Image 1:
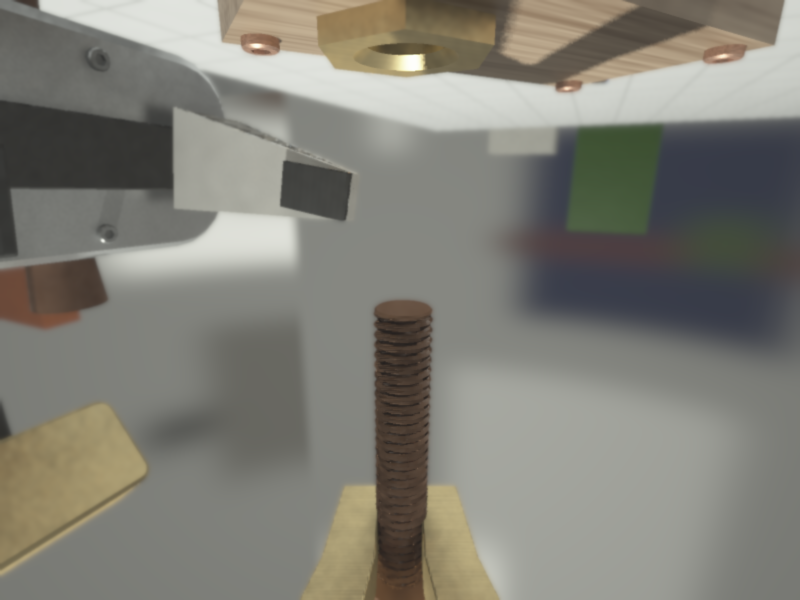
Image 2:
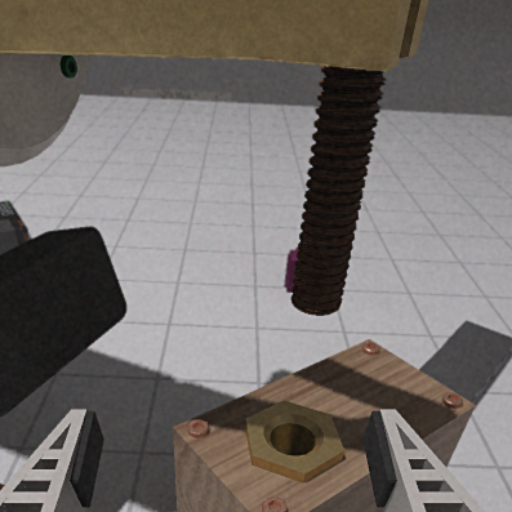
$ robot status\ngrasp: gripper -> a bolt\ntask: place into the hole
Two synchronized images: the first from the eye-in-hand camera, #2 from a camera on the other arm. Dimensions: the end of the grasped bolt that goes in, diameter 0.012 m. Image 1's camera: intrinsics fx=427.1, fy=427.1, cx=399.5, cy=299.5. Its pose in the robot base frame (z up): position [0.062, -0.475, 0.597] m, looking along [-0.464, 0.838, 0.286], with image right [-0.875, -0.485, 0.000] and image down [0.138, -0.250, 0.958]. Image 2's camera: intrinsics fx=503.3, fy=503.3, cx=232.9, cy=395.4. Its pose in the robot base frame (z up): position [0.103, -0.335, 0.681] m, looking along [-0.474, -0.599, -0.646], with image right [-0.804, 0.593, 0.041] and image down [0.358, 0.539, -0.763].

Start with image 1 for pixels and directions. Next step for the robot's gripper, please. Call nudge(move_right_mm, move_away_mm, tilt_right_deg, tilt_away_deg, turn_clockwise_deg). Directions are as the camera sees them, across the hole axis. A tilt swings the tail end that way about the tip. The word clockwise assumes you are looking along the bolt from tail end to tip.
nudge(0.3, -0.1, 0, 0, 0)
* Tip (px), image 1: (403, 307)
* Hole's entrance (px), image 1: (406, 58)
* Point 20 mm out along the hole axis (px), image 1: (405, 183)
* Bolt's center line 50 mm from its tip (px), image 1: (401, 516)
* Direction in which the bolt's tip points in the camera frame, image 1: [0.01, -0.96, -0.29]
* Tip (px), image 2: (315, 303)
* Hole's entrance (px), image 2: (293, 434)
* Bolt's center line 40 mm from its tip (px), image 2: (347, 111)
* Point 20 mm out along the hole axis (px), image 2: (302, 380)
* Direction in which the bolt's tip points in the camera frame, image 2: [-0.04, 0.76, 0.65]
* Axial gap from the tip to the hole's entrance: 43.2 mm
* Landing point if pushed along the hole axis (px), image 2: (293, 434)
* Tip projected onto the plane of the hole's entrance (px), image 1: (404, 58)
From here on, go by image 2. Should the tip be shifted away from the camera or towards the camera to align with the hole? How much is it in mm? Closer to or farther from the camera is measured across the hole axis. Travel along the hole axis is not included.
Away, 0.4 mm
